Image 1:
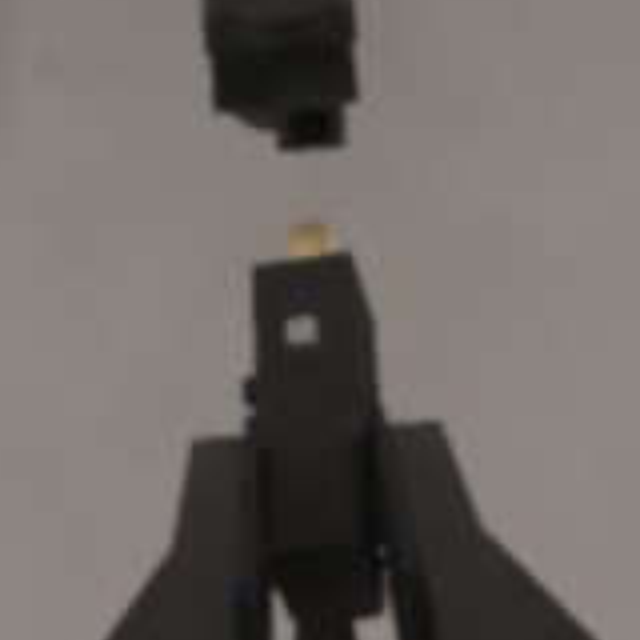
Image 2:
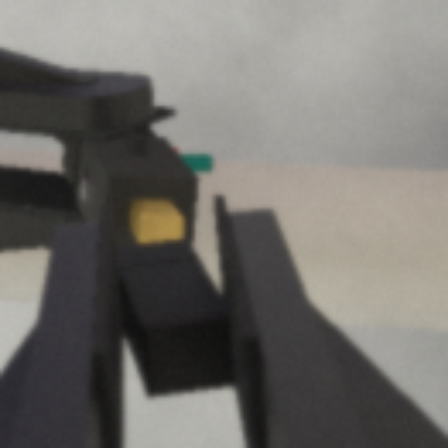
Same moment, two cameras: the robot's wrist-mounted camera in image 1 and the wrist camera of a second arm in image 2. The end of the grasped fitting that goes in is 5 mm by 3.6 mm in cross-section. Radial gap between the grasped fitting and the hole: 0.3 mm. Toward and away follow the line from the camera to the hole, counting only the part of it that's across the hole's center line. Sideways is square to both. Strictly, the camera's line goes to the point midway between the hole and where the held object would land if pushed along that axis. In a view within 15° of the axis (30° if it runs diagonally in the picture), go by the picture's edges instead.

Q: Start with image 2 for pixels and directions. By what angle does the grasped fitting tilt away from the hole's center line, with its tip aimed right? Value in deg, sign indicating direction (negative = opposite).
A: 2
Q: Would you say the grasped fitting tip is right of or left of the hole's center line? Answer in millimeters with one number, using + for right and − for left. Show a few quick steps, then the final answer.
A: Tip at (162, 232), hole at (151, 273)
Gap along the axis ≈ 11.4 mm
Pushed straight in, it lands at (178, 262)
Its miss has a component of 29.1 px right
Scale that way ≈ 9.39 px/mm
Offset = 29.1 / 9.39 = 3.1 mm
Answer: 3.1
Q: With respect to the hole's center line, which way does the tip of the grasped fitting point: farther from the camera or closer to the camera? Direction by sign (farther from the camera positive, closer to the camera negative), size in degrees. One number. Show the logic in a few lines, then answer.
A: Tip at (162, 232)
30 mm back along its center line: (115, 161)
If it were straight, that would be at (128, 169)
The difference has a component of 13.9 px closer to the camera
At about 7.32 px/mm, that's 13.9 / 7.32 = 1.9 mm
Its rear end leans asin(1.9 / 30) = 4° that way, so its tip points farther from the camera
Answer: 4
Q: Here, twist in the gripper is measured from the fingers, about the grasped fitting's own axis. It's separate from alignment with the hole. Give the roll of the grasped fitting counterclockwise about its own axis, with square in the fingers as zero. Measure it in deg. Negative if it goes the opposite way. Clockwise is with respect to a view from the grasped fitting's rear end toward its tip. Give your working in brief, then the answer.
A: Across its tip, its midline runs from (141, 231) to (183, 233)
Square in the fingers, that would run from (141, 235) to (183, 229)
So it's rolled about 10° counterclockwise
Answer: 10
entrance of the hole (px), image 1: (310, 126)
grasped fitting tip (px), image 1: (312, 238)
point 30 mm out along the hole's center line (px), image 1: (337, 391)
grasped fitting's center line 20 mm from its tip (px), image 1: (319, 417)
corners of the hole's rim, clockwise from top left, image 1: (287, 110), (331, 106), (333, 142), (290, 146)
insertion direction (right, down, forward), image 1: [-0.03, -0.72, 0.69]
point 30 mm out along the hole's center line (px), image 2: (117, 200)
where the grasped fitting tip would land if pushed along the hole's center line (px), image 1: (303, 146)
